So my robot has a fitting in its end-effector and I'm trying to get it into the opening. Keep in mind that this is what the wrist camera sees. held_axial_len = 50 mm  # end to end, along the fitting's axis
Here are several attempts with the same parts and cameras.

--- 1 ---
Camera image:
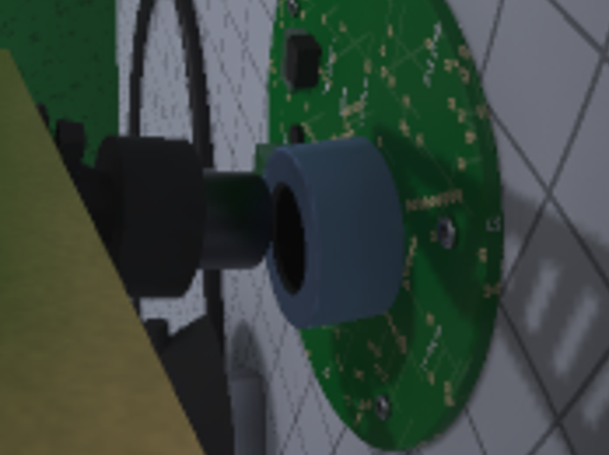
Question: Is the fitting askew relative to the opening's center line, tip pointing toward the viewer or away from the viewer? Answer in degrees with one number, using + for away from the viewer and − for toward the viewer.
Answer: 9
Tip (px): (253, 221)
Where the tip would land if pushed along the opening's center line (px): (284, 217)

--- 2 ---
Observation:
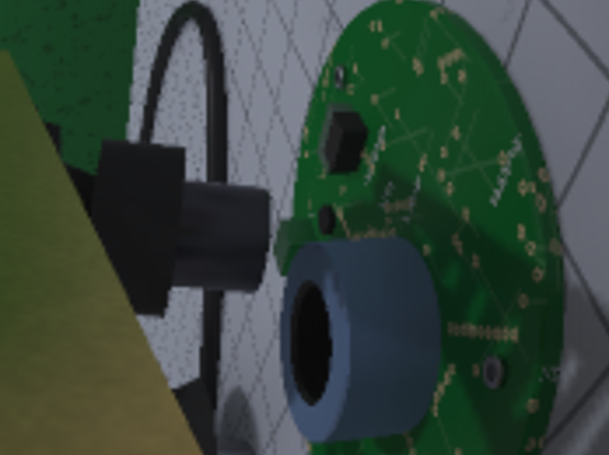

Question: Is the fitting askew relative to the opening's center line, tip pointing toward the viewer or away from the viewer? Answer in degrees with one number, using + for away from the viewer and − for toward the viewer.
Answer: -7
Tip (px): (261, 240)
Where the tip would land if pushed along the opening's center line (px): (305, 238)

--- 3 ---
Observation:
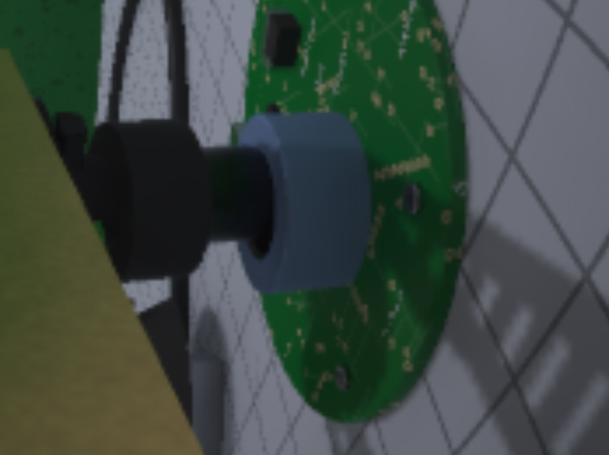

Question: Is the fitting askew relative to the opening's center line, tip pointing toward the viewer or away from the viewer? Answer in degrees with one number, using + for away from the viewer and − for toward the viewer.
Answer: 10
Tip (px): (251, 191)
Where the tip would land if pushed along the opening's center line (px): (259, 191)

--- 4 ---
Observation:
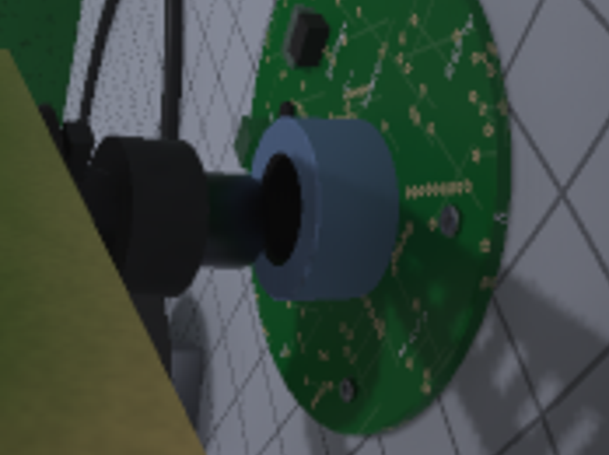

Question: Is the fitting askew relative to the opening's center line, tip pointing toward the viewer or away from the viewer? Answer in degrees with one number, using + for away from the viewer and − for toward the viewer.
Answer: 8
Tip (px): (246, 221)
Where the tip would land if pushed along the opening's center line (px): (269, 221)

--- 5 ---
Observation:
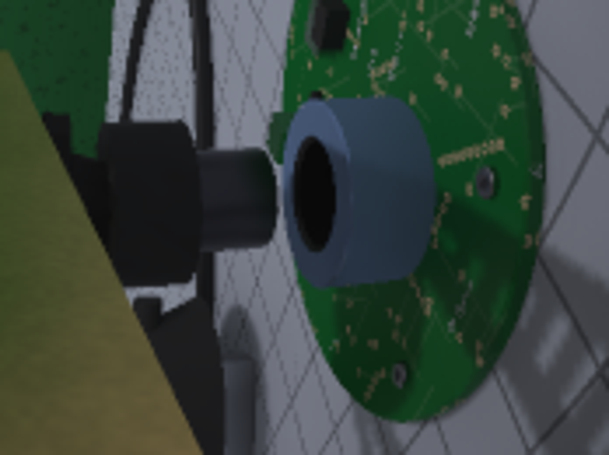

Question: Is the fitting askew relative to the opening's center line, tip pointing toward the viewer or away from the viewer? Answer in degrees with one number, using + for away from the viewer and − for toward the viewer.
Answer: 0
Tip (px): (262, 197)
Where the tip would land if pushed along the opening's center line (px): (312, 194)

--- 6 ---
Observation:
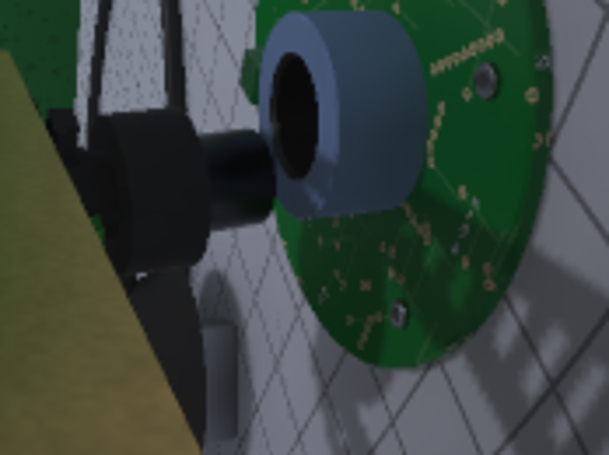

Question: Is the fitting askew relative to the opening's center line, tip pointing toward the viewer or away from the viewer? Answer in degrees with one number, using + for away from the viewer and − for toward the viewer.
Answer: 5
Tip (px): (255, 175)
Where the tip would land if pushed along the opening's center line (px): (260, 175)
